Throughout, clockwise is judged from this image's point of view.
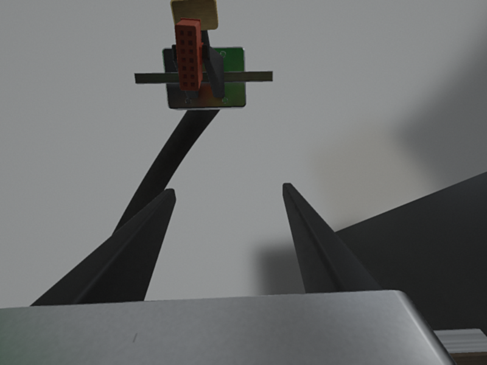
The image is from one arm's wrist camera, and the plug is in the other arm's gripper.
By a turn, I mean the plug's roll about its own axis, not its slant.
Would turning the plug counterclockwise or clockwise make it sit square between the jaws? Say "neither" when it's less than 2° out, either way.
counterclockwise
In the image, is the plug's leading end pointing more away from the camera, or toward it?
toward
